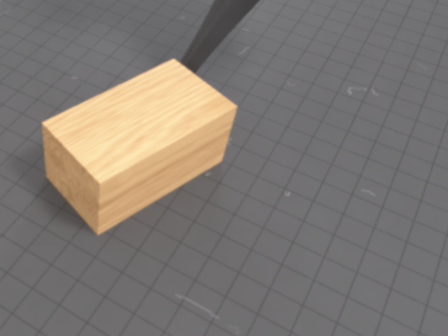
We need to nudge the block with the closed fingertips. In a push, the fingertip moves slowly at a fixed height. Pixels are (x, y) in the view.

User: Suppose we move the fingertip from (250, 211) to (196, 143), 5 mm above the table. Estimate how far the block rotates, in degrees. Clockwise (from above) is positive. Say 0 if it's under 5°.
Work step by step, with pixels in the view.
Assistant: In the view, it goes mostly up.
The center of mass is at (137, 143). Projected to the push's height, it's at (135, 163).
The push's line passes right of the center of mass.
Pushing up, right of the center of mass, turns it counterclockwise.
Answer: -17
